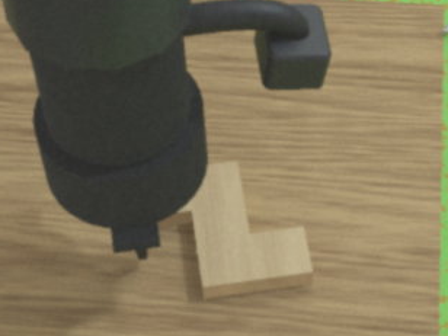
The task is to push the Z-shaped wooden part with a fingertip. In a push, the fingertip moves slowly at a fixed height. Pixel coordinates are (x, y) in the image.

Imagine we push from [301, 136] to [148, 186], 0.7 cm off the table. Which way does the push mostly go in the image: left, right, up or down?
left

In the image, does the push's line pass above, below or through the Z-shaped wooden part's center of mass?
Above it

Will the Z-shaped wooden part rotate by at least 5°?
Yes.
